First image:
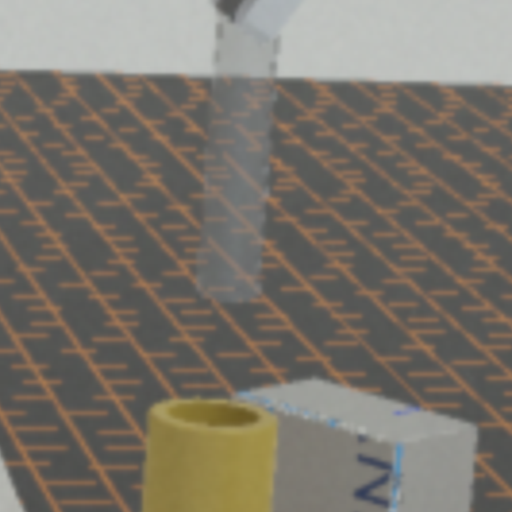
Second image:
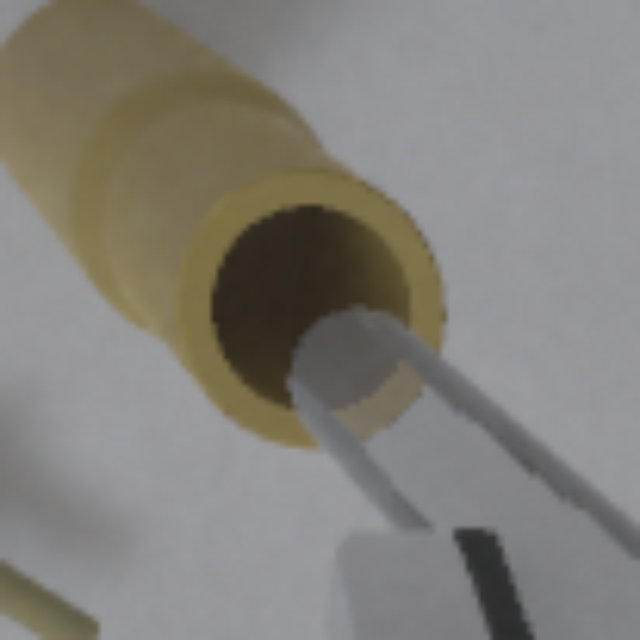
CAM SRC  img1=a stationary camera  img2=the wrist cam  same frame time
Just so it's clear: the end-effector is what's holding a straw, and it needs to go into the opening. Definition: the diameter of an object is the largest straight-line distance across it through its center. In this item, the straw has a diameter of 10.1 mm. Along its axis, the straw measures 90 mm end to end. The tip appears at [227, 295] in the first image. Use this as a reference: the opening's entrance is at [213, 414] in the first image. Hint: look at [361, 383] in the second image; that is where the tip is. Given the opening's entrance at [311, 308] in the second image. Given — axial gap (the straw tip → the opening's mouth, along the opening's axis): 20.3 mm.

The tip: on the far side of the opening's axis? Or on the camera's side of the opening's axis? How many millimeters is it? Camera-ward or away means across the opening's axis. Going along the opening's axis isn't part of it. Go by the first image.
camera's side, 1 mm
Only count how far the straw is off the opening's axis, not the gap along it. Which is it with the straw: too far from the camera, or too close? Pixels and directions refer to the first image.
Too close to the camera, 1 mm.
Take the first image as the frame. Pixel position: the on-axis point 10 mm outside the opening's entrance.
[218, 354]
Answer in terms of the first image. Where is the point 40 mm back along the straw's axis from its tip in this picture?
[246, 49]
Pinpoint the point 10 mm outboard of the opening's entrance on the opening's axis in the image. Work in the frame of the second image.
[345, 341]
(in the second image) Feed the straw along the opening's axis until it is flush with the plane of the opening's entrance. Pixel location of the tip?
[291, 313]
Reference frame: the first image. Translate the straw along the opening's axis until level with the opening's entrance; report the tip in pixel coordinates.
[217, 416]
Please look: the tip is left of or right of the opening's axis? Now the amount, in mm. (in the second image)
left, 2 mm
